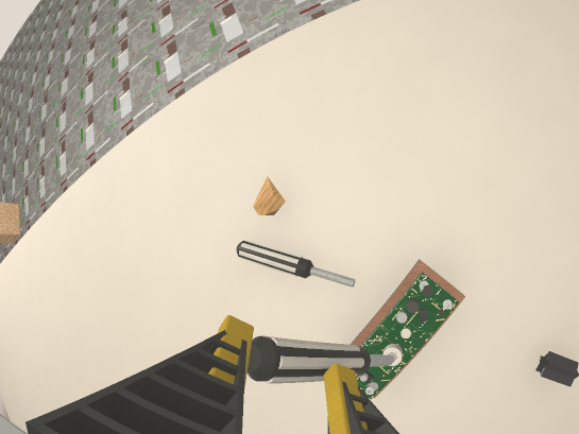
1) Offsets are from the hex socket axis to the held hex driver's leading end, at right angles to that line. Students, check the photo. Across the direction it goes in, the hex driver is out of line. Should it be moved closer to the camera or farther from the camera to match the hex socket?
Farther
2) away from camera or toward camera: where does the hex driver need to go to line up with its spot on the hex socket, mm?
away from camera, 6 mm
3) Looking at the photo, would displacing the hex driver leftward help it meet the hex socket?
No
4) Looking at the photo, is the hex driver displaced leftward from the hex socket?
Yes
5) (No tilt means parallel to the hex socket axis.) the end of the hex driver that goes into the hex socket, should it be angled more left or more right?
left
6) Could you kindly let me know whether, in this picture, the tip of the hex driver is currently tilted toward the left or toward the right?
The tip is tilted toward the right.
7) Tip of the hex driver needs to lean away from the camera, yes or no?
No
